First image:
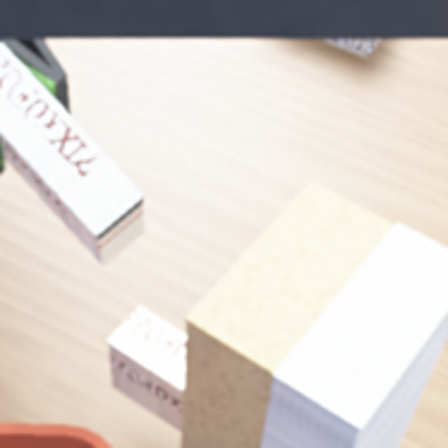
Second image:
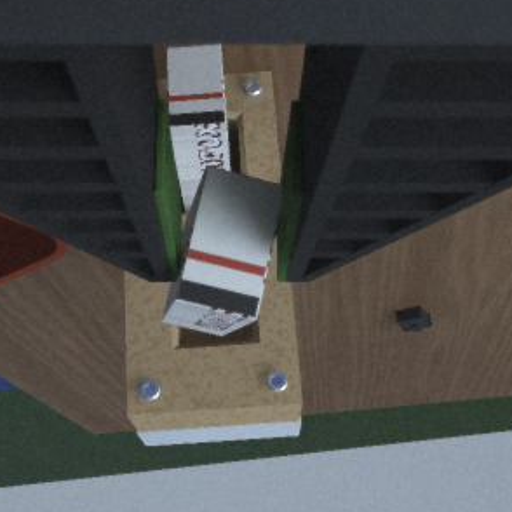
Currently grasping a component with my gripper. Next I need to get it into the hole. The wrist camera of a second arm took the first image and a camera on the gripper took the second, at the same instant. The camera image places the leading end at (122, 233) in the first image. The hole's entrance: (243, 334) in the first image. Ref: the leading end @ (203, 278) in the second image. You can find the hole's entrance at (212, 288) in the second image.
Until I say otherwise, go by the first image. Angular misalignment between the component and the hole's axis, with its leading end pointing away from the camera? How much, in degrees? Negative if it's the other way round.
8.8

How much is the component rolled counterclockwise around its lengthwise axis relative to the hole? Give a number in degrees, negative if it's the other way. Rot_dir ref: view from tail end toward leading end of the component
-15.6

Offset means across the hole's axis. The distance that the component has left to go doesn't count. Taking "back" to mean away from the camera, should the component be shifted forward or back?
back

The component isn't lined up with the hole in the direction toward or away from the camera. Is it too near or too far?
Too near

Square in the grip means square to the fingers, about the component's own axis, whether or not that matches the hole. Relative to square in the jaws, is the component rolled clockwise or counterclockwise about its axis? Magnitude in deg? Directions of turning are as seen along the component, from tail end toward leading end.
clockwise, 12.8 degrees

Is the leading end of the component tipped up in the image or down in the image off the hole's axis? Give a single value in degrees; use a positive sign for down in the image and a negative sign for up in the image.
15.7

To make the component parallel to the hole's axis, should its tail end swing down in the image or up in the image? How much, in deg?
down, 15.7 degrees
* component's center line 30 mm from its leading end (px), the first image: (30, 132)
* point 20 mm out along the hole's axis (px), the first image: (167, 287)
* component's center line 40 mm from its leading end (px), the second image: (227, 247)
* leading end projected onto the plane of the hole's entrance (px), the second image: (212, 328)
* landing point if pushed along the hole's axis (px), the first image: (245, 307)

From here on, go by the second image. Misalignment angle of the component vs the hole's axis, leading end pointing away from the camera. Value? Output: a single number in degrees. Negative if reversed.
16.6

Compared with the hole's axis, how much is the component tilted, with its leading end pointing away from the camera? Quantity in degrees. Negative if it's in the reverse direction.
16.6
